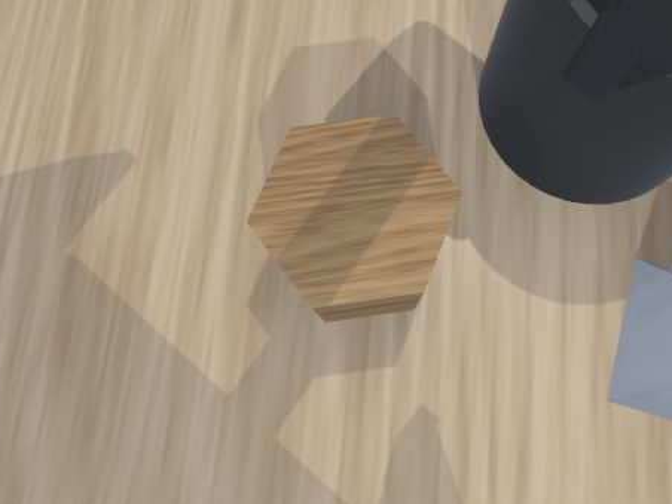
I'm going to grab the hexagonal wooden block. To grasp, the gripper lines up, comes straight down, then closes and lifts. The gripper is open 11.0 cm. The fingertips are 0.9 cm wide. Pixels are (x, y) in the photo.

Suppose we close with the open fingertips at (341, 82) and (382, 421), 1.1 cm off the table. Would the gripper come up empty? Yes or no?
No
